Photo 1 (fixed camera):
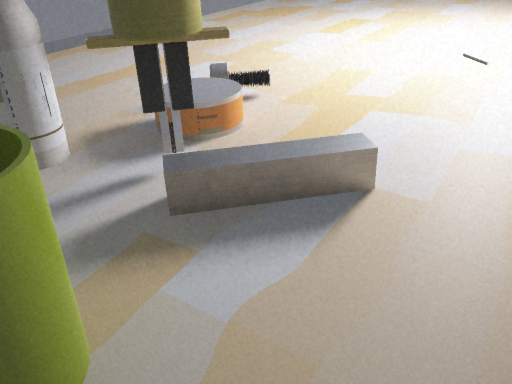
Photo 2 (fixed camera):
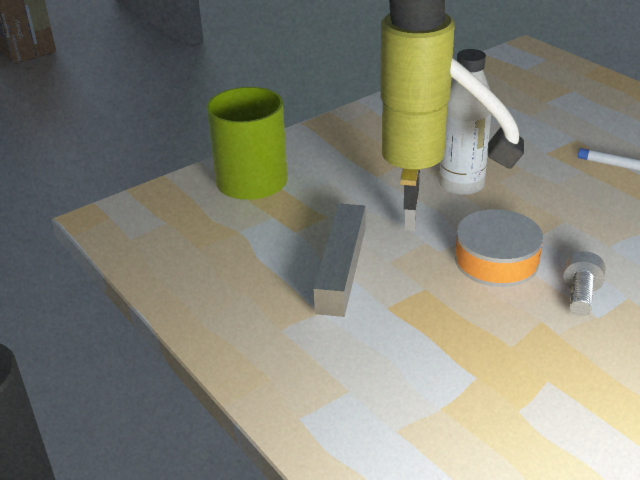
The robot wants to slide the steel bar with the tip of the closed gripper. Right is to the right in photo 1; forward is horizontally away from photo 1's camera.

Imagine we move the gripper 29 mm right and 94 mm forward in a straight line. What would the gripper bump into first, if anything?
The can
